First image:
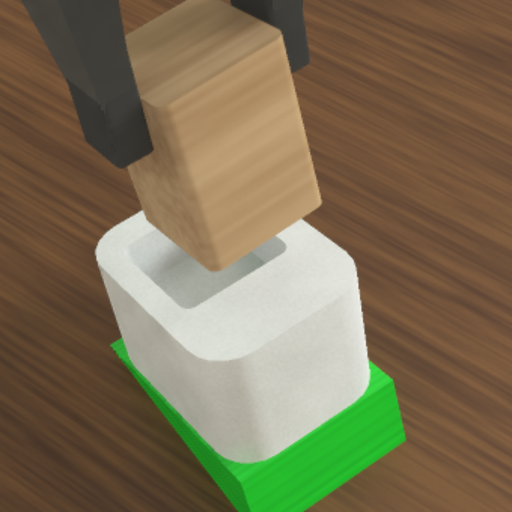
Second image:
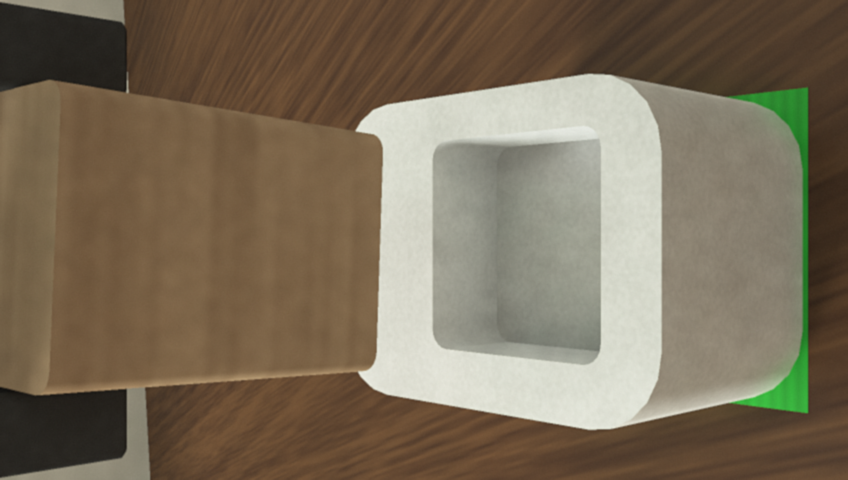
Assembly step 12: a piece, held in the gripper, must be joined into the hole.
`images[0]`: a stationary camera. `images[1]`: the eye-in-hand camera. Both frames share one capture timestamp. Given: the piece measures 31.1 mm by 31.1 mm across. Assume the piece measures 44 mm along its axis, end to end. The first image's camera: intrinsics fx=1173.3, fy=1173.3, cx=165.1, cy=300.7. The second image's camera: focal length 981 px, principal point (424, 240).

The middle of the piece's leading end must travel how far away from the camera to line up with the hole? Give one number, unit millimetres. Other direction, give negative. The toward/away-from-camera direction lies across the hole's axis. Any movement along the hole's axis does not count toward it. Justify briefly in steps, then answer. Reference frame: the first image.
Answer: The first image: leading end at (231, 209), hole at (203, 249)
The second image: leading end at (302, 251), hole at (509, 245)
Let g be the gap along the axis, d the offset away from the first image's camera, and s the offset to the right in the first image
s ≈ 8.7 mm
In the first image it looks 7.2 mm out along the axis: 0.76 g + 0.65 d - 0.01 s = 7.2
In the second image it looks 28.8 mm out along the axis: 0.66 g - 0.67 d + 0.34 s = 28.8
Solving: g = 23.1 mm, d = -15.8 mm
Final answer: +15.8
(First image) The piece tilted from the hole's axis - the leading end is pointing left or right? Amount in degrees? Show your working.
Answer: Leading end at (231, 209)
30 mm back along its center line: (198, 101)
If it were straight, that would be at (207, 101)
The difference has a component of 8.9 px left
At about 4.73 px/mm, that's 8.9 / 4.73 = 1.9 mm
Its back end leans asin(1.9 / 30) = 4° that way, so its leading end points right
Final answer: 4° right
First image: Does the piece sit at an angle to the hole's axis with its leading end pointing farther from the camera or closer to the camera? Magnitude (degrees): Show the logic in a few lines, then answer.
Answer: Leading end at (231, 209)
30 mm back along its center line: (198, 101)
If it were straight, that would be at (207, 101)
The difference has a component of 2.4 px farther from the camera
At about 2.64 px/mm, that's 2.4 / 2.64 = 0.9 mm
Its back end leans asin(0.9 / 30) = 2° that way, so its leading end points closer to the camera
Final answer: 2° closer
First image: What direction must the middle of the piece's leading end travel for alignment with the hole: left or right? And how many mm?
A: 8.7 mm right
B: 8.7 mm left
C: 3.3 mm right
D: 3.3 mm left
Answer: B
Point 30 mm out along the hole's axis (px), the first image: (180, 154)
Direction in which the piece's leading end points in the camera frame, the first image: [0.27, 0.71, 0.65]
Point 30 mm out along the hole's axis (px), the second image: (345, 246)
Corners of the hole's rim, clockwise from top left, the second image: (432, 141), (600, 124), (600, 367), (432, 347)
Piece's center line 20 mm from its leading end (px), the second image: (178, 245)
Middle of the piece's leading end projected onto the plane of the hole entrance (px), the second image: (423, 250)
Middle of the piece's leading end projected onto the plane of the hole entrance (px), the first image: (247, 282)
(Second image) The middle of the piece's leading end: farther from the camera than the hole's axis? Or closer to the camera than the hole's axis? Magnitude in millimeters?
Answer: 18.0 mm farther
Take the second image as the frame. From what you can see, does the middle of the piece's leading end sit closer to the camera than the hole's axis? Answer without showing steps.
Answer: No
